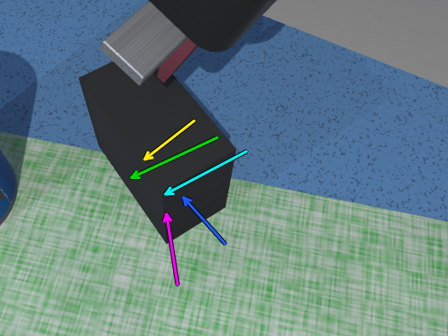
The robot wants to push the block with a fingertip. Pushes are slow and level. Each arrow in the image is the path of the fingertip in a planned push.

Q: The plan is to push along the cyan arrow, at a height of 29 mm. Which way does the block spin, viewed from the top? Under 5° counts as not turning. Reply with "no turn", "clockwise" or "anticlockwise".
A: clockwise
